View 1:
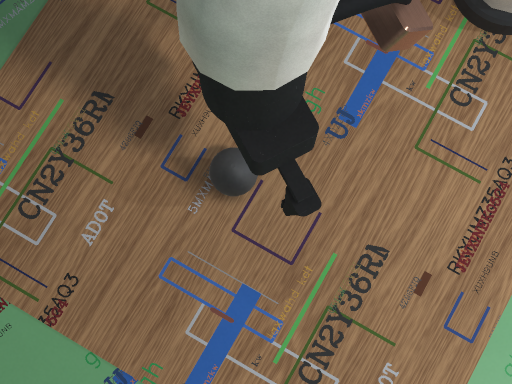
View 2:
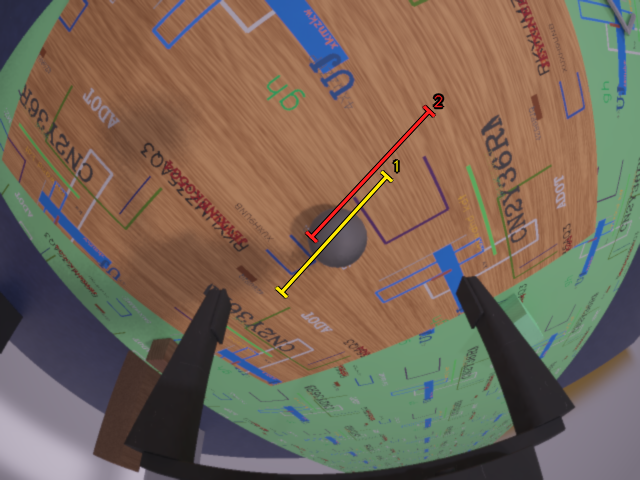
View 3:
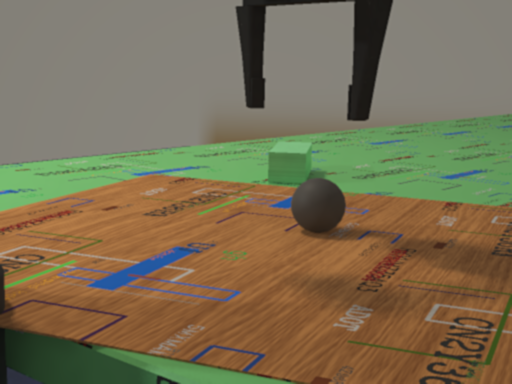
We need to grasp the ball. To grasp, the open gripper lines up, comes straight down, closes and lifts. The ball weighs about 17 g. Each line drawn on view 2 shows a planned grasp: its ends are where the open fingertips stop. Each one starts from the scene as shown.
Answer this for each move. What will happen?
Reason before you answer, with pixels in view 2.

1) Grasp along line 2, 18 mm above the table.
Open fingertips: (311, 236) and (429, 111)
Way in: a finger hits the ball at (317, 254).
Answer: A finger hits the ball on the way in.

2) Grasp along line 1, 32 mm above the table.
Open fingertips: (281, 292) and (386, 176)
Way in: clear.
The fingers overlap it by 5 mm from their tips.
They meet a corner or a slope.
That's too steep for friction to hold.
Answer: It slips out of the fingers as they lift.
